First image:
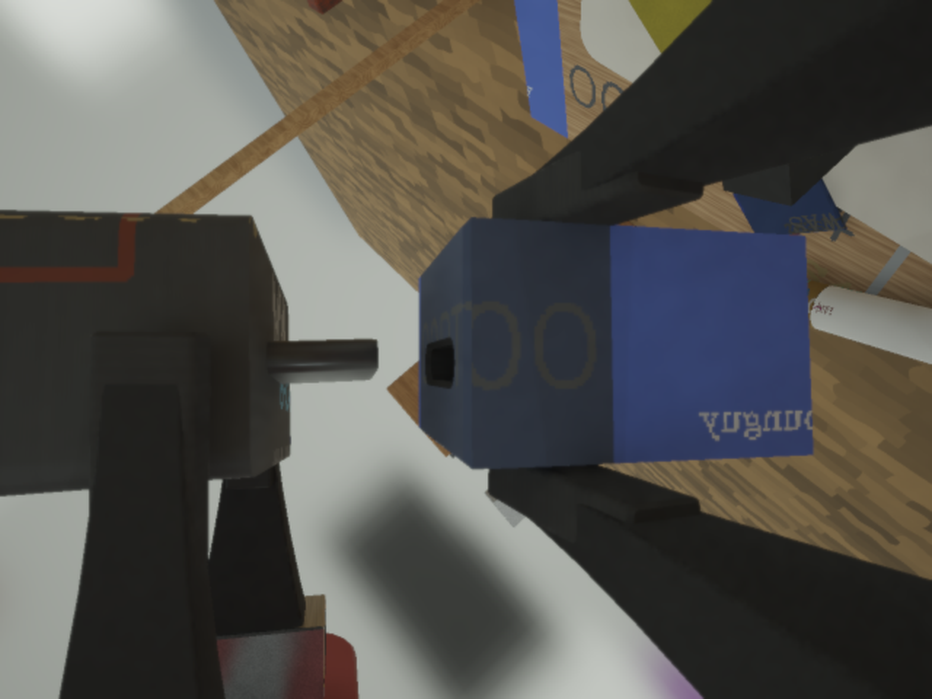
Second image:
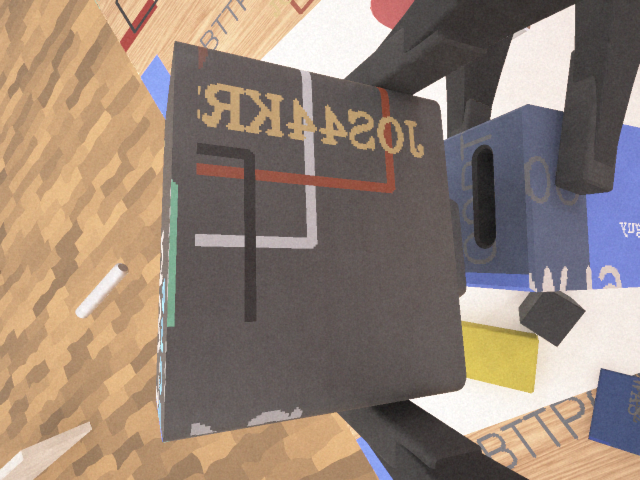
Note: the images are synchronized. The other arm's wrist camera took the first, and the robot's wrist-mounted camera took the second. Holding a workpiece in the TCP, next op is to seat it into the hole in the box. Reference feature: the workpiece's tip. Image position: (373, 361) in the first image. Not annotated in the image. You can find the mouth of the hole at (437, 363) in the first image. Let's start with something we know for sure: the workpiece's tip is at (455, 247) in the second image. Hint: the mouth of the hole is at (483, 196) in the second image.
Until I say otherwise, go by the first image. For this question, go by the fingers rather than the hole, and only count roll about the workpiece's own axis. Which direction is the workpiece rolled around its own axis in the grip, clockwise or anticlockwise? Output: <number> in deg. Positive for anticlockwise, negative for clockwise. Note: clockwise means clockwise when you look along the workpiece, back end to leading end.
9

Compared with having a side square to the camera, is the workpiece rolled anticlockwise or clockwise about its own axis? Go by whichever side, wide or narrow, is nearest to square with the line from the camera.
anticlockwise

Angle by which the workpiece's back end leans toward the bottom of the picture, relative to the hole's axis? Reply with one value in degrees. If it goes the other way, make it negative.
2

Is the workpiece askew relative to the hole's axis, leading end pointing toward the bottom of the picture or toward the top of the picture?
up

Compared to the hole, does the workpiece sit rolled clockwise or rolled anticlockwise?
anticlockwise

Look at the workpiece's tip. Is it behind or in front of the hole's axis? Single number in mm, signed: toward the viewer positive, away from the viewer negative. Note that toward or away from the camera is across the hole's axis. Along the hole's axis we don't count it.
-13.2

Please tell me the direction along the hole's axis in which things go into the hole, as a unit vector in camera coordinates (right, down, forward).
[0.98, 0.01, 0.21]

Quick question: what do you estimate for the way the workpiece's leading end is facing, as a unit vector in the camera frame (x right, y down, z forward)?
[0.97, -0.03, 0.22]

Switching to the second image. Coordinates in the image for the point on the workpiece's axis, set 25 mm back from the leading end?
(368, 245)

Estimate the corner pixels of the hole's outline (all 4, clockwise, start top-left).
(473, 152), (490, 146), (493, 244), (477, 244)

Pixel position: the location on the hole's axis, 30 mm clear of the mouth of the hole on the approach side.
(382, 188)

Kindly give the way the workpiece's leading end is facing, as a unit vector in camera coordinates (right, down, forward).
[0.91, 0.04, 0.41]

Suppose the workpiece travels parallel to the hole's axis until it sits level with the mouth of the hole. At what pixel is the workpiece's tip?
(483, 247)

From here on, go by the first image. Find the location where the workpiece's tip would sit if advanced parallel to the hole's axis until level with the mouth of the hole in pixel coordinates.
(425, 361)

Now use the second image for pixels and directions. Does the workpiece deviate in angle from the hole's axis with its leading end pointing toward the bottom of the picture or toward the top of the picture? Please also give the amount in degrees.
1° down
